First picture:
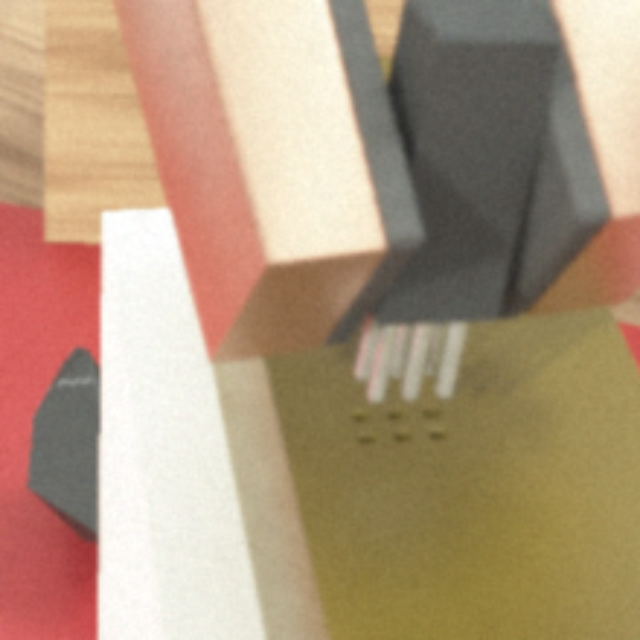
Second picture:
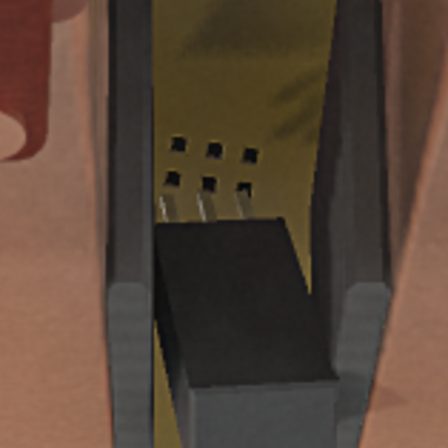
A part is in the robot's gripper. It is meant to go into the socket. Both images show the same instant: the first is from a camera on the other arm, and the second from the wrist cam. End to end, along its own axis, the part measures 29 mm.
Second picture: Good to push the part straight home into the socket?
No. Tilt the part's back end 6° left, pivoting on its tip. Twist it 9° clockwise, as seen from its back end. Shift the part 0.7 mm right and 1.4 mm closer to the camera. Then push it straight in.
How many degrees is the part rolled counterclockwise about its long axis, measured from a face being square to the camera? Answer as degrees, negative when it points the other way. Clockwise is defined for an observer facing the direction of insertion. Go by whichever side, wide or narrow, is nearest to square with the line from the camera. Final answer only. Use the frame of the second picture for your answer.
-15
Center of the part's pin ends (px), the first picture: (402,385)
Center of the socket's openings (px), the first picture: (399,424)
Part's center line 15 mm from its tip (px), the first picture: (443,198)
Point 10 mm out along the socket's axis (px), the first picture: (409,305)
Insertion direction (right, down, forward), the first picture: [-0.08, 0.89, 0.45]
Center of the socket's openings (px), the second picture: (212,167)
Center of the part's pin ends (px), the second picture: (203,214)
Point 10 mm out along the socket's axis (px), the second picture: (214,229)
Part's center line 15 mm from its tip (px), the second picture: (232,319)
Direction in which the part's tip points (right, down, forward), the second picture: [-0.11, -0.60, 0.79]
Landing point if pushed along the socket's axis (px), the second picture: (203,187)
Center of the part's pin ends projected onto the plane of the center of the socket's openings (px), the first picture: (398,438)
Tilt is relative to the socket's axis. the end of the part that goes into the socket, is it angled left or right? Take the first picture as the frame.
left
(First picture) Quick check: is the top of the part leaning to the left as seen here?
No.
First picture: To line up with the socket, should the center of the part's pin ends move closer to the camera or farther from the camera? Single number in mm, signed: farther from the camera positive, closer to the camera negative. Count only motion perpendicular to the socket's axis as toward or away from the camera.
1.6
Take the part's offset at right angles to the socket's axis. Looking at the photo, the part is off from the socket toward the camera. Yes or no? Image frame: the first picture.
Yes
